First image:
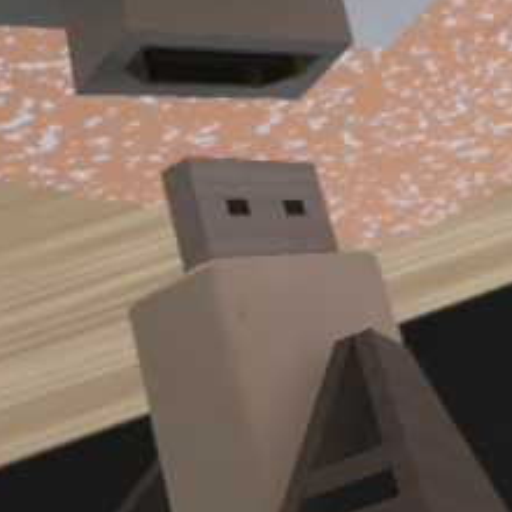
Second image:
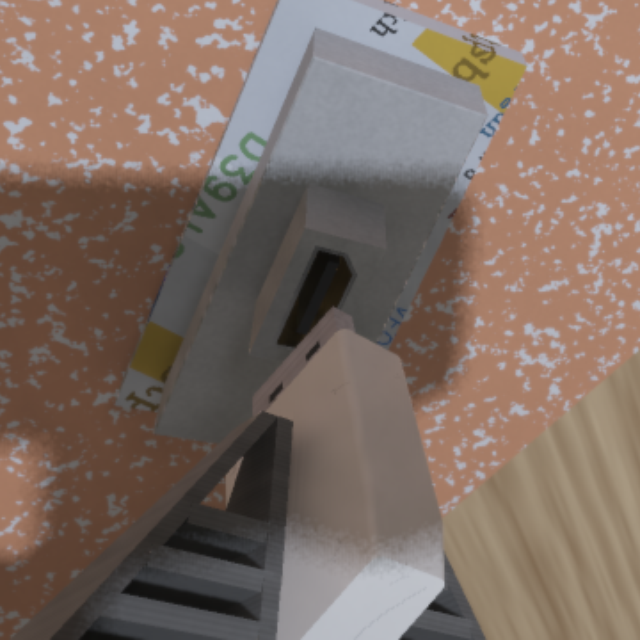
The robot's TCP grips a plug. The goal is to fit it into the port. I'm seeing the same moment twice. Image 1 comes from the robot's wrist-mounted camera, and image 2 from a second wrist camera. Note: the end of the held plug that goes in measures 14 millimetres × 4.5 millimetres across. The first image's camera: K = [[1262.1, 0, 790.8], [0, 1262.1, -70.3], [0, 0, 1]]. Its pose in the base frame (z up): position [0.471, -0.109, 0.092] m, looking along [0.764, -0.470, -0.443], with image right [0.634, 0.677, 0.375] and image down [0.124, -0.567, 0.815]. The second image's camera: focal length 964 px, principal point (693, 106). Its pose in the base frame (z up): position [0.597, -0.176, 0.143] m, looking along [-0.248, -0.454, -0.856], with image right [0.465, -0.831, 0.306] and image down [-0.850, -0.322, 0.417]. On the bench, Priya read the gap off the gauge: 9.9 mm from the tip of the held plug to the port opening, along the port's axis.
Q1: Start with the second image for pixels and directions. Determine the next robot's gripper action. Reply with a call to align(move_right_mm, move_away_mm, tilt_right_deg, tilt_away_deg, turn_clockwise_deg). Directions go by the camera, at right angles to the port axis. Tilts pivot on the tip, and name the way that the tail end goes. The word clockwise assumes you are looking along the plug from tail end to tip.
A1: align(0.7, -0.8, -5, 4, -18)
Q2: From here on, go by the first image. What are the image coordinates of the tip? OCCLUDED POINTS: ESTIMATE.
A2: (232, 170)
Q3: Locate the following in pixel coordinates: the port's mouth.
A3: (221, 67)
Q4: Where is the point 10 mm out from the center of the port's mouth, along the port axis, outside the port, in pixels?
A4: (242, 172)
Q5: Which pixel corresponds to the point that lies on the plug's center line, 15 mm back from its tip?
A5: (279, 348)
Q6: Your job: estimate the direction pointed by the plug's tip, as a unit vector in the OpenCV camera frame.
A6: [-0.39, -0.86, 0.33]
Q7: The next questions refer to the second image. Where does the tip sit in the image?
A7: (308, 358)
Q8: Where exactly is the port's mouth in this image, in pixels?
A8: (317, 302)
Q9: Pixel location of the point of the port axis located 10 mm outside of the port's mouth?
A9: (315, 352)
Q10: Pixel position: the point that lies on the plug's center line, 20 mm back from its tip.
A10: (322, 473)
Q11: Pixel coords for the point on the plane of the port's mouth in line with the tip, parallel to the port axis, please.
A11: (311, 307)
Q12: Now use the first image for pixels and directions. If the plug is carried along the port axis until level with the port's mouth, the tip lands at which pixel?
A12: (211, 64)
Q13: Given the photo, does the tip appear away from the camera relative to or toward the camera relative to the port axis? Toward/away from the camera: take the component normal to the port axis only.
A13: toward
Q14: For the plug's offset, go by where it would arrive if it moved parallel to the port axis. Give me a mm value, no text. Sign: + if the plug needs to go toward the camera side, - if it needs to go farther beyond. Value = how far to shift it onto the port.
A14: -1
